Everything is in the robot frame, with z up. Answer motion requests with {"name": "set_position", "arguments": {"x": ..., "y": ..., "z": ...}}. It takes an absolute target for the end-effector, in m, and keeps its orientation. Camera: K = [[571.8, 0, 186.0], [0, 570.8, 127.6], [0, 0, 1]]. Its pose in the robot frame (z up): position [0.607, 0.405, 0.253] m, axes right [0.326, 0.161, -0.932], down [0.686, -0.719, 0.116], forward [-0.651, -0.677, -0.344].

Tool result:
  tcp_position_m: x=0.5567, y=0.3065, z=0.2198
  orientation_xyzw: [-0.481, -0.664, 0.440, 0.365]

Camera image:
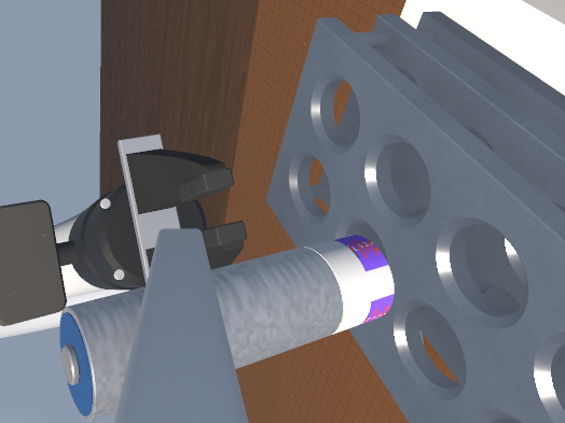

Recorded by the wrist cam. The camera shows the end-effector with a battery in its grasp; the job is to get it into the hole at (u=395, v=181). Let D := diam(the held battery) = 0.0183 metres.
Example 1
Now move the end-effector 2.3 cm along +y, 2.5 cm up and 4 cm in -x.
{"name": "set_position", "arguments": {"x": 0.5167, "y": 0.3295, "z": 0.2448}}
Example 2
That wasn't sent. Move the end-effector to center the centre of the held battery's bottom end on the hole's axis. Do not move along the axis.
{"name": "set_position", "arguments": {"x": 0.5364, "y": 0.3101, "z": 0.2198}}
